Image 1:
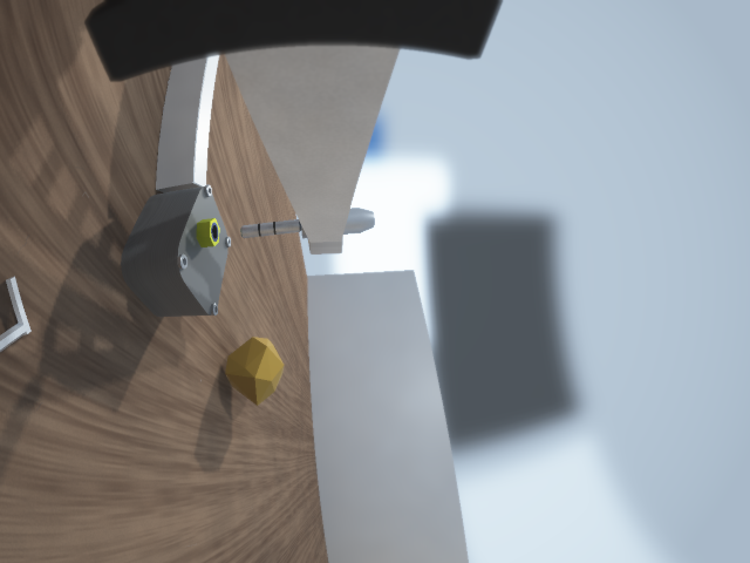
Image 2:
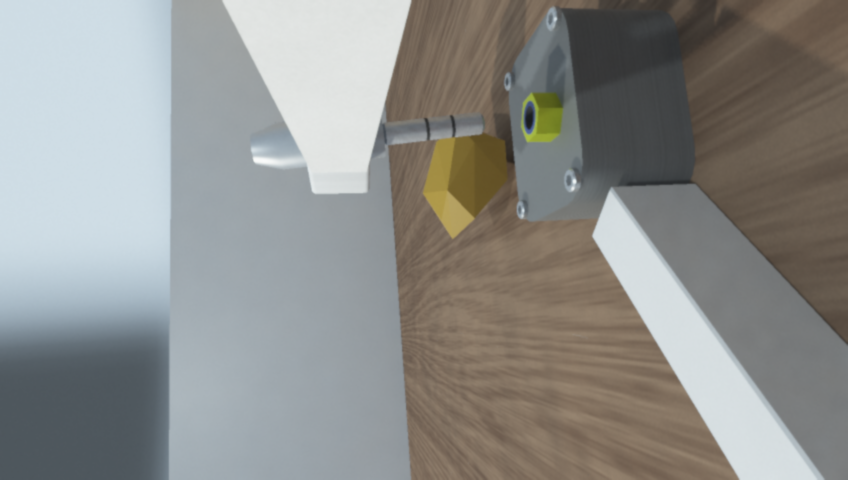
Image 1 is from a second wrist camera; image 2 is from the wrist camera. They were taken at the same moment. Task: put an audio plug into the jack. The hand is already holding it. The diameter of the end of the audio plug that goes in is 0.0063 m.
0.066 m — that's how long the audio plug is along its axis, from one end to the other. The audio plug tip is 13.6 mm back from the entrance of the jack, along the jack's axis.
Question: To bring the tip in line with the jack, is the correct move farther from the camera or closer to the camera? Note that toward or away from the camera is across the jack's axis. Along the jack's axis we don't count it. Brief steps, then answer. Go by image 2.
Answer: Image 2: tip at (482, 122), jack at (529, 117)
Image 1: tip at (241, 232), jack at (214, 232)
Let g be the gap along the axis, d the offset away from image 2's camera, and s the offset downward in image 2
s ≈ 1.2 mm
In image 2 it looks 13.4 mm out along the axis: 0.93 g + 0.36 d = 13.4
In image 1 it looks 1.5 mm across the axis (down is positive): 0.92 d - 0.39 s = 1.5
Solving: g = 13.6 mm, d = 2.1 mm
So: Closer
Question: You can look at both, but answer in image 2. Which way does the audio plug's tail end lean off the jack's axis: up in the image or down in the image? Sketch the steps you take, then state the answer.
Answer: Tip at (482, 122)
50 mm back along its center line: (311, 142)
If it were straight, that would be at (309, 125)
The difference has a component of 17.3 px down in the image
At about 3.65 px/mm, that's 17.3 / 3.65 = 4.7 mm
Its tail end leans asin(4.7 / 50) = 5° that way, so its tip points up in the image
So: Down
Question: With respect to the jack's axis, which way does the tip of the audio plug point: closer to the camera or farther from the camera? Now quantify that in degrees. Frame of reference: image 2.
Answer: 0°
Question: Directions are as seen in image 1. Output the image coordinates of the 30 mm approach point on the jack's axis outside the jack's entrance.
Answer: (272, 226)
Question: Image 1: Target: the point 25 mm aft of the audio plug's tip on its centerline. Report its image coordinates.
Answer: (291, 226)
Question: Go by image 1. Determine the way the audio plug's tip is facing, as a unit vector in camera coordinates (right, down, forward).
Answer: [-0.97, 0.11, -0.21]
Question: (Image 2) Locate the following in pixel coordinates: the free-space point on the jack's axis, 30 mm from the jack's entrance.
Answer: (429, 119)
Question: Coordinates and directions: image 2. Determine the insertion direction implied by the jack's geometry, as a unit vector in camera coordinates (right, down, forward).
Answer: [0.99, -0.05, 0.16]
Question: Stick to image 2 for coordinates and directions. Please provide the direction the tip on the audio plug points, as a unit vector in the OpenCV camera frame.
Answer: [0.98, -0.14, 0.13]
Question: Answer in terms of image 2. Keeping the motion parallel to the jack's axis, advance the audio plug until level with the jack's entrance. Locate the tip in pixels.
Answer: (526, 122)
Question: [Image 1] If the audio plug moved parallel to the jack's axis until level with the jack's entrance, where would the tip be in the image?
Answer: (216, 234)
